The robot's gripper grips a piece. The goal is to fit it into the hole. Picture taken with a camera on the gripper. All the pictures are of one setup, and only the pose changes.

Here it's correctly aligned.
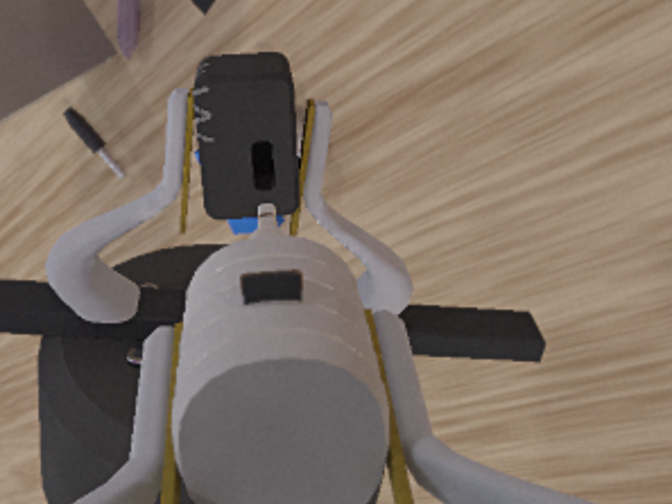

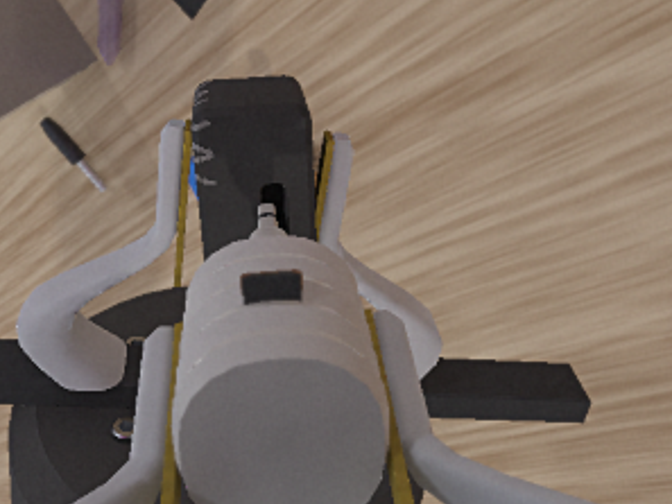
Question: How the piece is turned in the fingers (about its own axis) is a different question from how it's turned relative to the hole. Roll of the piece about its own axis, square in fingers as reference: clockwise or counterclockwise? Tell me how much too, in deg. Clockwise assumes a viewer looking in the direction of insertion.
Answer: 0°

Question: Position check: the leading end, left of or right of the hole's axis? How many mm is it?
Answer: Left, 1.2 mm

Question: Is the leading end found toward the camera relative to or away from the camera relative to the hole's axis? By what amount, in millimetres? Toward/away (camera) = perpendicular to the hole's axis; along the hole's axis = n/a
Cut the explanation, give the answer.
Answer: Away, 1.4 mm

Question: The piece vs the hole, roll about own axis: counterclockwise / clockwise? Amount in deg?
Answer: 0°

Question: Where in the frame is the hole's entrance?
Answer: (274, 213)

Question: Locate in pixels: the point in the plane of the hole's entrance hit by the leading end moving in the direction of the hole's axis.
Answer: (267, 222)

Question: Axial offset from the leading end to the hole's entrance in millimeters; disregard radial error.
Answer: 0.2 mm

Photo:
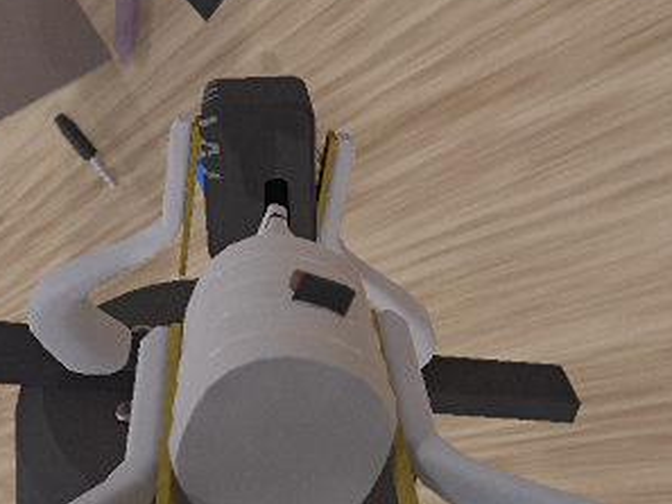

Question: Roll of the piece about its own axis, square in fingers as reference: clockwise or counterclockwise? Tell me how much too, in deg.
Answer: Clockwise, 25°

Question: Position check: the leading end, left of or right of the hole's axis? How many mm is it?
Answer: Left, 1.5 mm

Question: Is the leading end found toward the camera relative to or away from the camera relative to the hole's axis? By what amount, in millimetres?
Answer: Away, 0.1 mm

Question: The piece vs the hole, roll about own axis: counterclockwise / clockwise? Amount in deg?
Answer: Clockwise, 24°

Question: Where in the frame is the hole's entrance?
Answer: (277, 207)

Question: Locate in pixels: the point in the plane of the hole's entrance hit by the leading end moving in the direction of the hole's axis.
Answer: (267, 208)

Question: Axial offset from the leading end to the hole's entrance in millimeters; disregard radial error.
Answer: 5.1 mm

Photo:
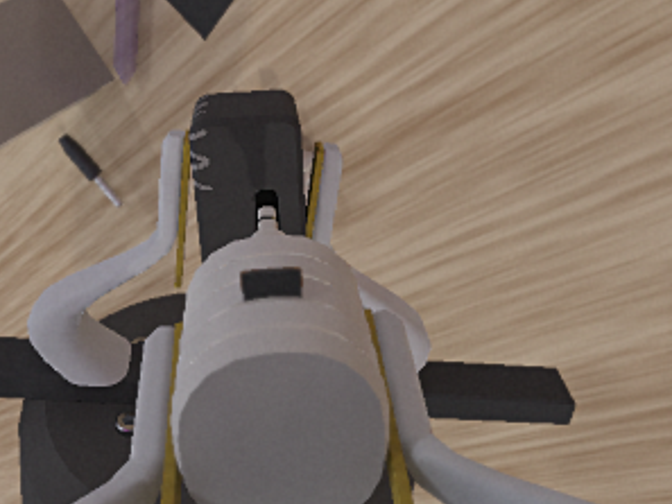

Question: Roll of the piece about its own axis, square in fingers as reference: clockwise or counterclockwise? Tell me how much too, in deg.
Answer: 0°

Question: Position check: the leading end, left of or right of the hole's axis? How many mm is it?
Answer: 0.0 mm

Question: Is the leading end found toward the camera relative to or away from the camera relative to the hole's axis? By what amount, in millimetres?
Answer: Toward, 1.7 mm

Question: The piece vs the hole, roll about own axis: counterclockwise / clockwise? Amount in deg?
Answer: 0°

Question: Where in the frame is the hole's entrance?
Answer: (267, 217)

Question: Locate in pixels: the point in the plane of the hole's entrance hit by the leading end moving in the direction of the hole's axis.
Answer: (266, 207)

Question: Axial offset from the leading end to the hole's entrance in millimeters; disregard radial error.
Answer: 7.5 mm
